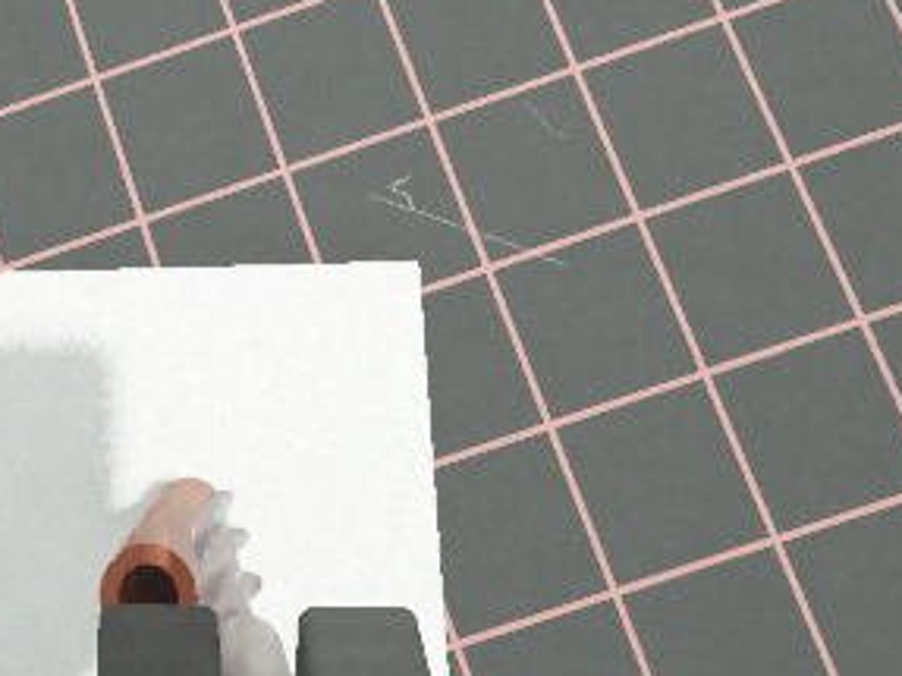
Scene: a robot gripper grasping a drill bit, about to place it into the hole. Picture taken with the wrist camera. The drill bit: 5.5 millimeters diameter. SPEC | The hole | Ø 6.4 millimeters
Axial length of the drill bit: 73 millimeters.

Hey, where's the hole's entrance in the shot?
[148, 596]
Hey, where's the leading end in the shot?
[213, 510]
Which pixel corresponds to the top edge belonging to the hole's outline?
[148, 563]
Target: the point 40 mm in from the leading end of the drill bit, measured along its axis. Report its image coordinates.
[246, 649]
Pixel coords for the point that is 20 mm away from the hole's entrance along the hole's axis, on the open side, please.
[122, 646]
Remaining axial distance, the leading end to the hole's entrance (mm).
Unclear when looking along the axis: probably 0 to 13 mm. A look from the side would help.
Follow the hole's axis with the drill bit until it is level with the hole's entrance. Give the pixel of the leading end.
[214, 510]
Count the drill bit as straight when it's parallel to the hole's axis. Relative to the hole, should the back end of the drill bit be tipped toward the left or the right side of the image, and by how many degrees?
Toward the left side, 7 degrees
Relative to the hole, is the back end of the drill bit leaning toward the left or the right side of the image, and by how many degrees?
Toward the right side, 7 degrees
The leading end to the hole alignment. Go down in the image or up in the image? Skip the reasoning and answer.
down
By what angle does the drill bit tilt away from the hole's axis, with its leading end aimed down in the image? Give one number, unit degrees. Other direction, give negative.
-5
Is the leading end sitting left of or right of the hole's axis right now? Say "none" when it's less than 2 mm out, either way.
right
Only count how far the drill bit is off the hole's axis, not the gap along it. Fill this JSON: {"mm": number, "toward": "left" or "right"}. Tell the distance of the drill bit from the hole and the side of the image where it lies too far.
{"mm": 7.0, "toward": "right"}
